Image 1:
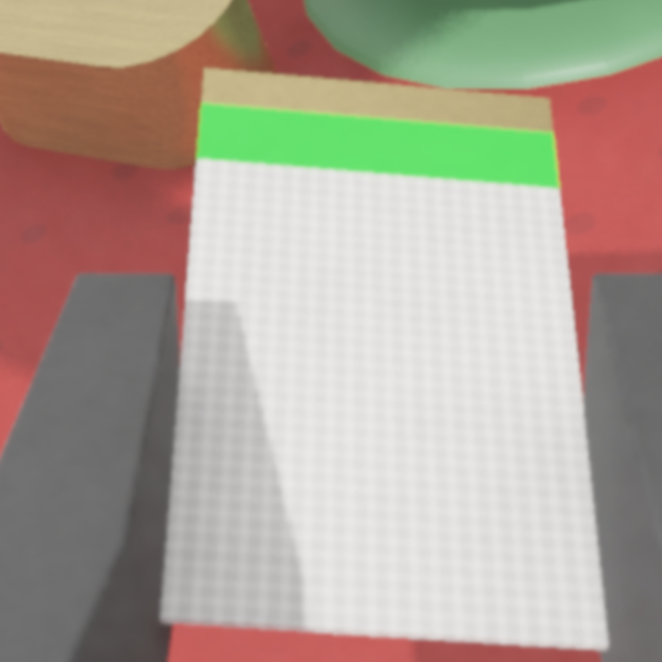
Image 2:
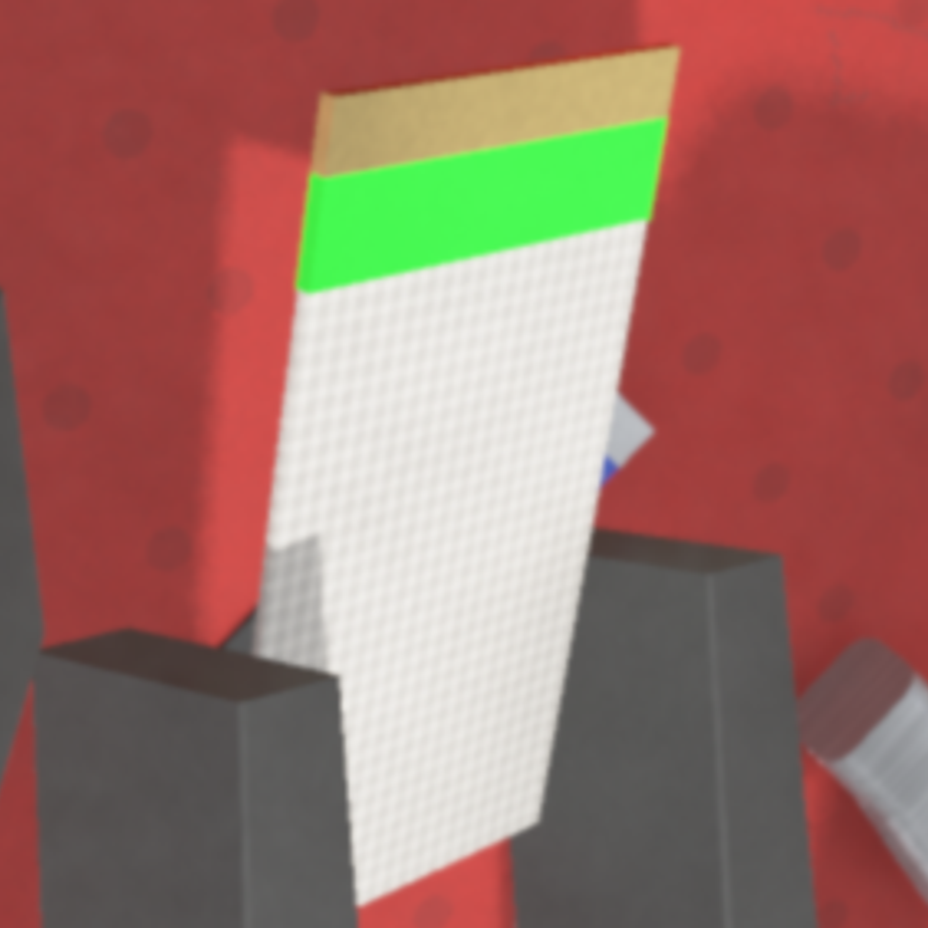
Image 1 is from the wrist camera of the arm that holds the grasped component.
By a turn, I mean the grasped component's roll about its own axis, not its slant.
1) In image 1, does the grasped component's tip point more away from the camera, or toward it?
Away
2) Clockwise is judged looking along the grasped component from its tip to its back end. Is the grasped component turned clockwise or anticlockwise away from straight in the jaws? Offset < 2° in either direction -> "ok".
Anticlockwise
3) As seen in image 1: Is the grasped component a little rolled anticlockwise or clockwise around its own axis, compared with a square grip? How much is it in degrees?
Clockwise, 7°
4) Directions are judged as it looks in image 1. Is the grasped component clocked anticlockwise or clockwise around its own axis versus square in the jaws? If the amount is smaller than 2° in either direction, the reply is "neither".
Clockwise
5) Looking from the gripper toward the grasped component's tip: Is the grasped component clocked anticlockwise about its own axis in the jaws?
No
